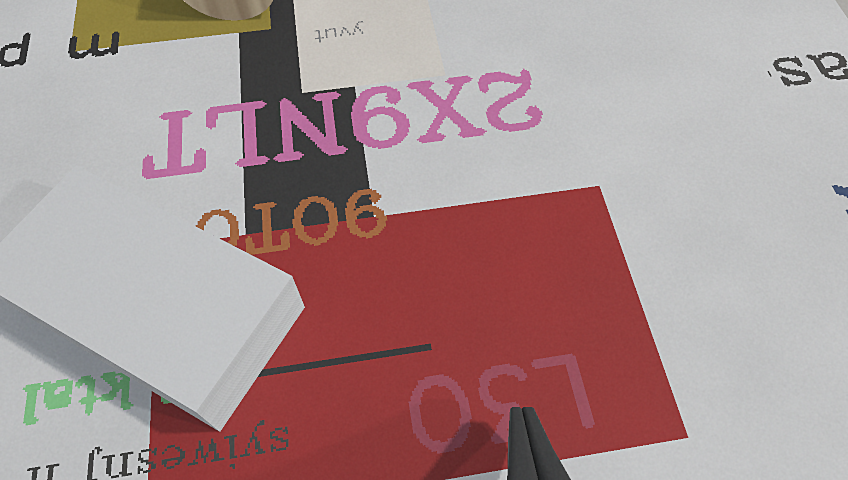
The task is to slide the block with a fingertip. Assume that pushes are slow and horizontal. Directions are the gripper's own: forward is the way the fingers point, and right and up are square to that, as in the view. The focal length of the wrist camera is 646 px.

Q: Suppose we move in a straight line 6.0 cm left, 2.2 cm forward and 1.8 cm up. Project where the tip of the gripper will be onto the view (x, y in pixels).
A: (238, 292)

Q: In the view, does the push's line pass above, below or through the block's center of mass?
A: Above it

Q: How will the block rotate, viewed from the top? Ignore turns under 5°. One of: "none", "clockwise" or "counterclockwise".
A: counterclockwise
